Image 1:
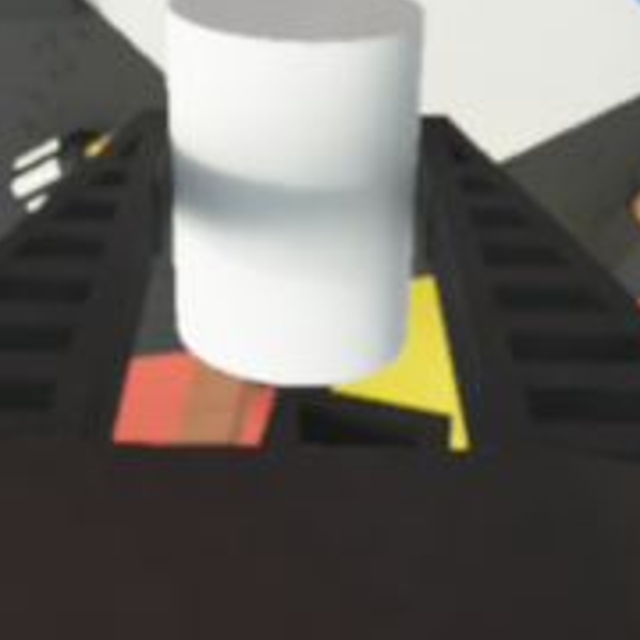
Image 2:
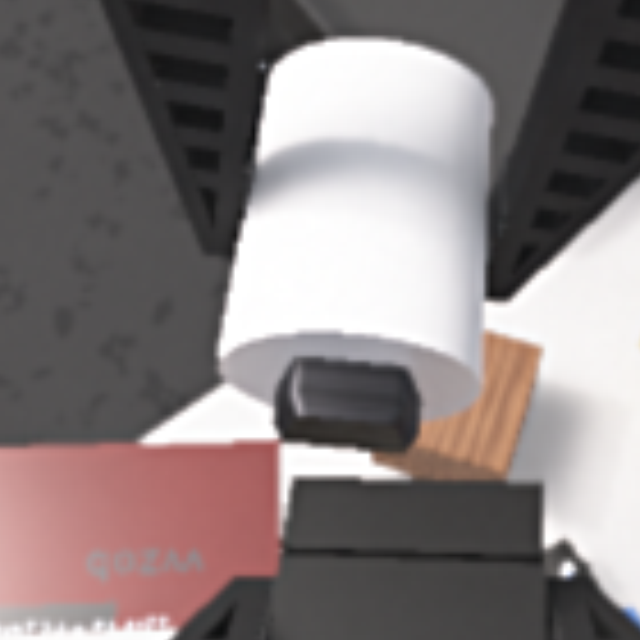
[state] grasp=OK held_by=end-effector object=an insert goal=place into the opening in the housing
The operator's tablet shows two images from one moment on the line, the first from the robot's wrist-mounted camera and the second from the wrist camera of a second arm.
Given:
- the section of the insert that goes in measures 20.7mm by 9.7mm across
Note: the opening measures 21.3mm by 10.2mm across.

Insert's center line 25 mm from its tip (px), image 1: (292, 243)
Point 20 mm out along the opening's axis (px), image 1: (358, 344)
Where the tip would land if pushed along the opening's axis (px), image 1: (291, 424)
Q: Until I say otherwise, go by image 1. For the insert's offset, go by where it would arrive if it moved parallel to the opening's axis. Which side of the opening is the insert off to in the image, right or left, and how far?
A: Left, 11 mm
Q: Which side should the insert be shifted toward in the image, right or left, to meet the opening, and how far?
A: Right, 11 mm
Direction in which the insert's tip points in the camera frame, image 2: [-0.06, 0.81, -0.59]
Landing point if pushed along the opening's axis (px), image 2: (335, 513)
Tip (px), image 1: (291, 370)
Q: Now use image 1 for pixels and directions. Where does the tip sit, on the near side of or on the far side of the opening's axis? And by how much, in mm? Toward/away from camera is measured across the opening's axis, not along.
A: 3 mm to the far side
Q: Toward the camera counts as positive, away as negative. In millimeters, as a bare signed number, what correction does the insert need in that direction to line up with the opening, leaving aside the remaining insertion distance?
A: 3
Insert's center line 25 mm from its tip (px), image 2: (360, 288)
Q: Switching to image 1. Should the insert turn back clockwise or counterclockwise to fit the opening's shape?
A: clockwise
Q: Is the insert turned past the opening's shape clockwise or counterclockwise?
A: counterclockwise
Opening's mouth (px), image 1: (354, 440)
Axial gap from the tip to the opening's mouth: 12 mm
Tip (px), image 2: (344, 435)
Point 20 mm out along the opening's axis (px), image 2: (428, 383)
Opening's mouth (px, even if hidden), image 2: (420, 514)
